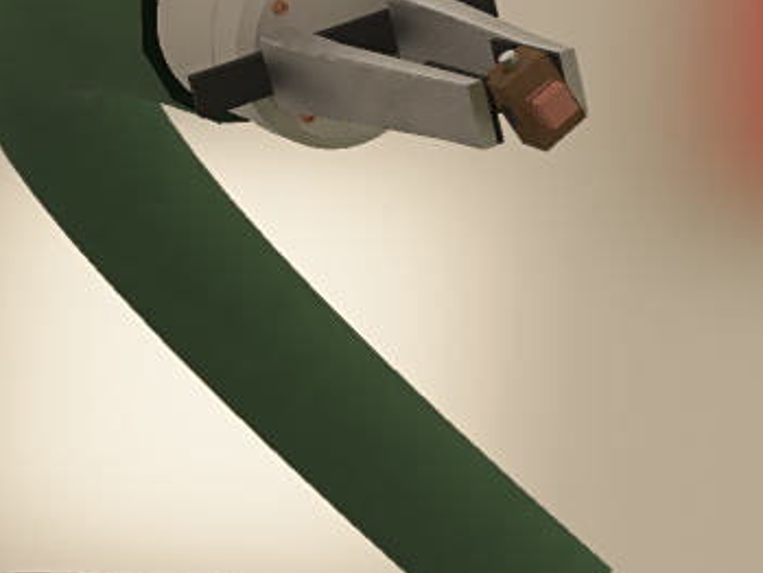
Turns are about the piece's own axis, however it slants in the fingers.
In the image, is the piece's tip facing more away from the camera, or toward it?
toward
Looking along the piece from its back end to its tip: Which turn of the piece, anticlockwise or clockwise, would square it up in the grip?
anticlockwise
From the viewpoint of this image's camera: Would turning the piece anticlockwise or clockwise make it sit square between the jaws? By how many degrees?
22 degrees clockwise
